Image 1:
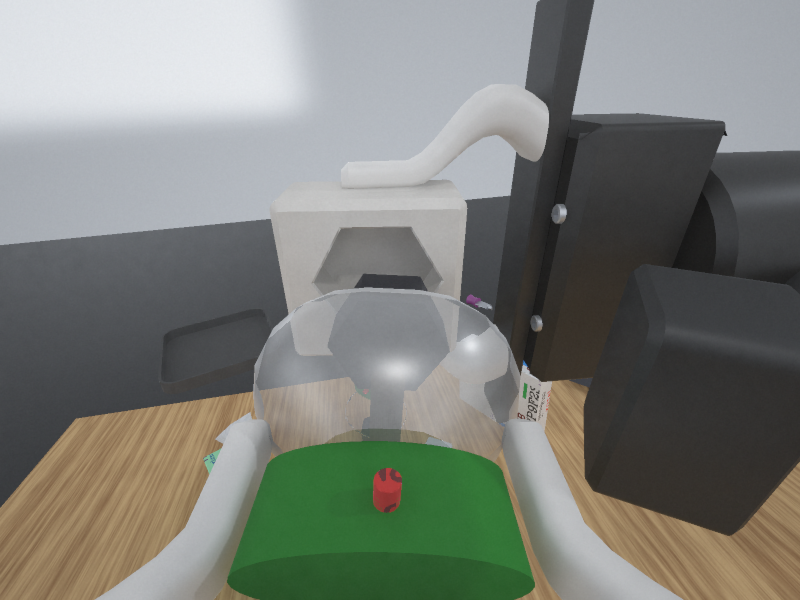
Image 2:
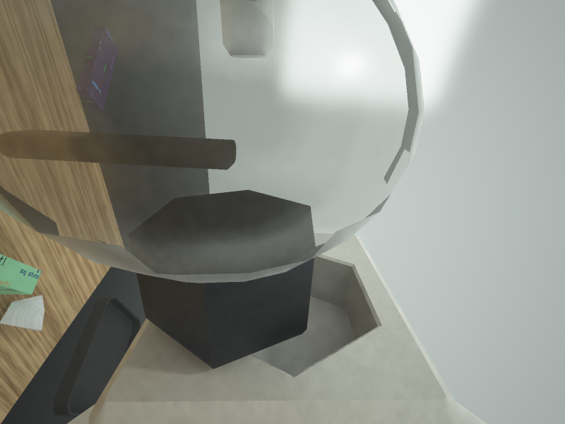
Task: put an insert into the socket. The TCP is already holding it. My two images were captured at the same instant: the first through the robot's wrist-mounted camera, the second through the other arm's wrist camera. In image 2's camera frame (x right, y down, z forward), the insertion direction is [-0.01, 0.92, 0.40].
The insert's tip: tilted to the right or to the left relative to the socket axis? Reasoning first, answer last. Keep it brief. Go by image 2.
Tip at [235, 298]
30 mm back along its center line: [229, 122]
If it were straight, that would be at [223, 122]
The difference has a component of 6.7 px to the right
At about 7.5 px/mm, that's 6.7 / 7.5 = 0.9 mm
Its rear end leans asin(0.9 / 30) = 2° that way, so its tip points to the left
Final answer: left
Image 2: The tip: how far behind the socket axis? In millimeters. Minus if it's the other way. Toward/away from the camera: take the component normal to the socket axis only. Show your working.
Image 2: tip at [235, 298], socket at [288, 290]
Image 1: tip at [389, 314], socket at [377, 282]
Let g be the gap along the axis, d the offset away from image 2's camera, and s the offset to the right in image 2
s ≈ -9.7 mm
In image 2 it looks -1.8 mm out along the axis: 0.77 g + 0.64 d + 0.08 s = -1.8
In image 1 it looks 3.8 mm across the axis (right is positive): -0.99 d - 0.16 s = 3.8
Solving: g = 0.6 mm, d = -2.3 mm
Final answer: -2.3
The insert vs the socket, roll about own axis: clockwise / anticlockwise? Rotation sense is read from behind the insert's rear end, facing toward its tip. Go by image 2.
clockwise
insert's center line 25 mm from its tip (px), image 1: [388, 374]
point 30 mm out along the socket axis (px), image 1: [372, 354]
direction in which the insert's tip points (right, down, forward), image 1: [-0.01, -0.47, 0.88]
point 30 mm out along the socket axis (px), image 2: [292, 125]
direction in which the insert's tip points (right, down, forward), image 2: [-0.04, 0.92, 0.39]
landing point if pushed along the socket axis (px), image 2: [235, 300]
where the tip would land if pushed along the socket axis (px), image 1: [389, 313]
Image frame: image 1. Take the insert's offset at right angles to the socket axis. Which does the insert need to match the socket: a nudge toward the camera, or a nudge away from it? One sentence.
It needs a nudge toward the camera.
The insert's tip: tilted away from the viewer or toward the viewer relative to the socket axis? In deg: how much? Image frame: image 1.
2° away
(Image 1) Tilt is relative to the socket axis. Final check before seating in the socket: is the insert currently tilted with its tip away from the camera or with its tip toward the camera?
It is tilted with its tip 2° away from the camera.
